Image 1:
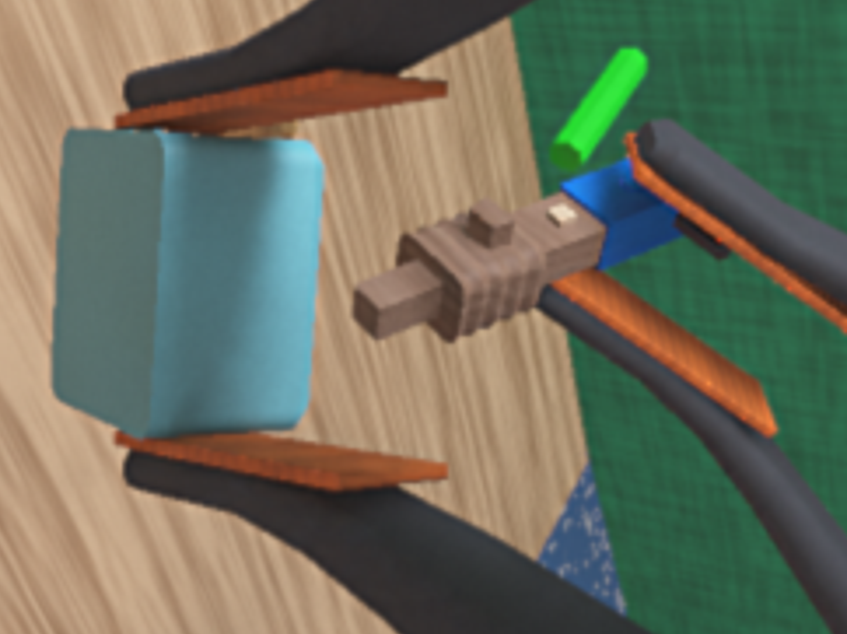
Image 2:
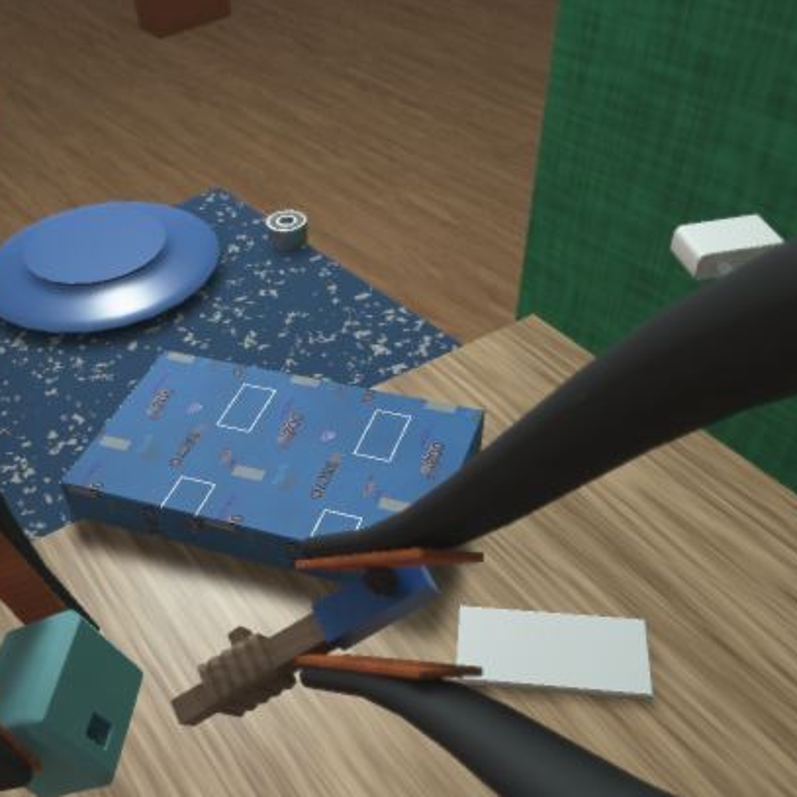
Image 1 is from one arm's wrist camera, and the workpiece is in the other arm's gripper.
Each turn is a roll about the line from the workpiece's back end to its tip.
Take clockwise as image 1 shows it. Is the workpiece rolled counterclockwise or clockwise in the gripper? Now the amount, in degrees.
counterclockwise, 13 deg
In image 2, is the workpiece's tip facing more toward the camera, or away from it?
away
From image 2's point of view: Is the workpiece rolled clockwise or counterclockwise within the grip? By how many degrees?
clockwise, 13 deg
